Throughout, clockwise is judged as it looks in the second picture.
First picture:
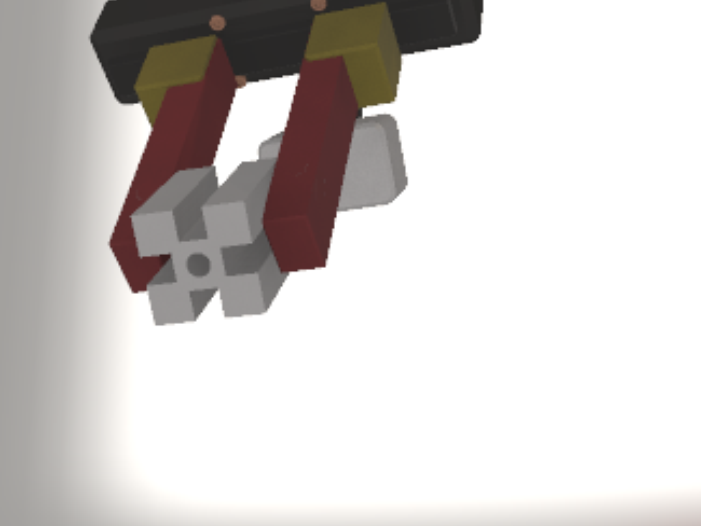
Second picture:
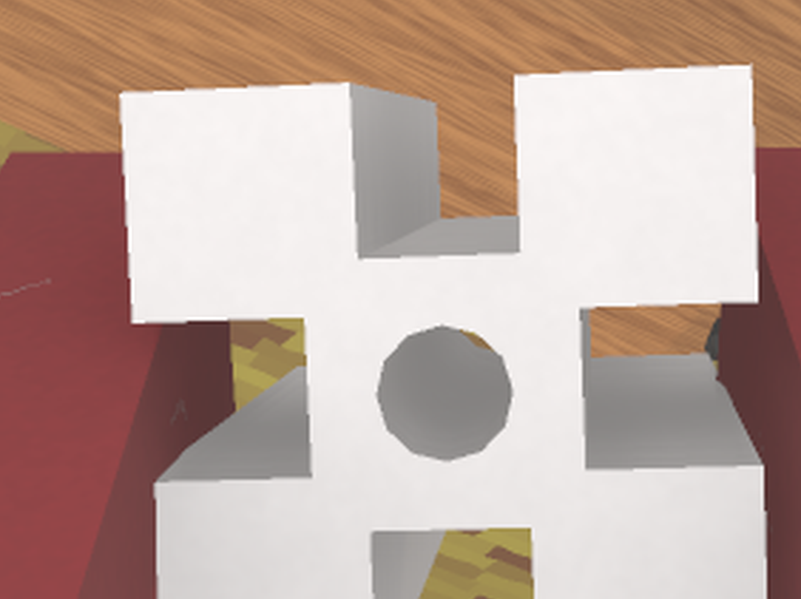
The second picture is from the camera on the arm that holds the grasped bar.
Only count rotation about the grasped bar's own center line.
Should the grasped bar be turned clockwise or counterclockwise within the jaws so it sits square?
Clockwise
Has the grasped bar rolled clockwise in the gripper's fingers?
No
